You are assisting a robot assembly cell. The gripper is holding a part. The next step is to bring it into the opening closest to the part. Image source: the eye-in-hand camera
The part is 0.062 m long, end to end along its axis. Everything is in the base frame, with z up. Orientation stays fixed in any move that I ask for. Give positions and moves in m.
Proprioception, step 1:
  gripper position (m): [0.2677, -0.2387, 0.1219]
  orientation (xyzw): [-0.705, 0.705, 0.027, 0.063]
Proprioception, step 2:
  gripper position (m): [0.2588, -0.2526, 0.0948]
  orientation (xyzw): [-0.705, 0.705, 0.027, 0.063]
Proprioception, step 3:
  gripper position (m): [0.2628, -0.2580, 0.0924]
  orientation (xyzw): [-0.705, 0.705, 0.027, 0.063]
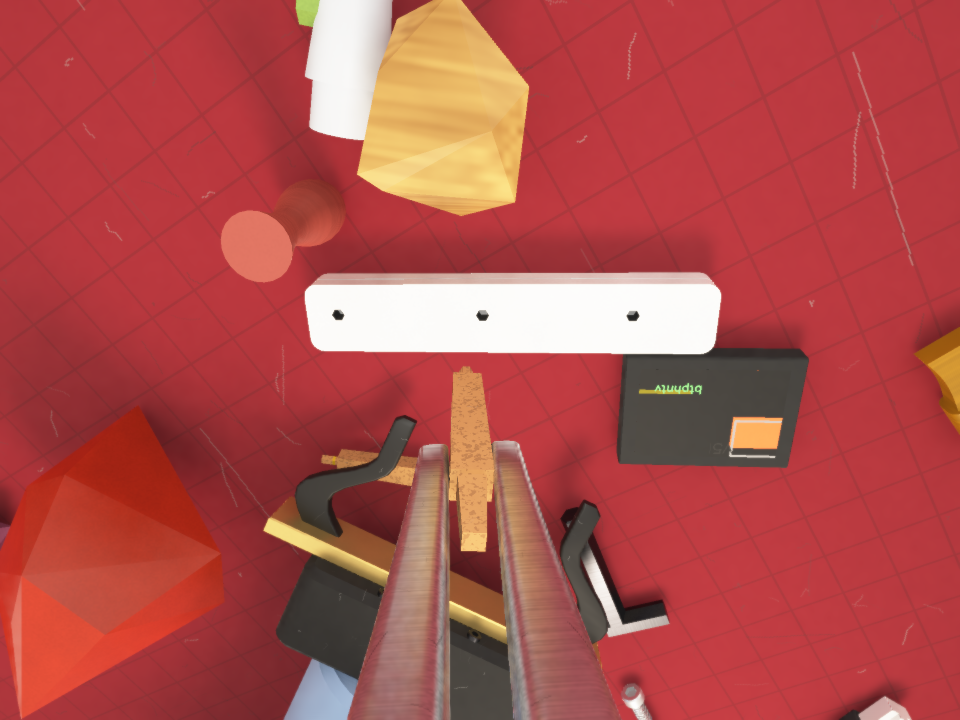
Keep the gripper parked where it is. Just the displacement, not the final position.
[0.0000, 0.0000, 0.0000]
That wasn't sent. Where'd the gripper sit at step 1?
[0.2677, -0.2387, 0.1219]
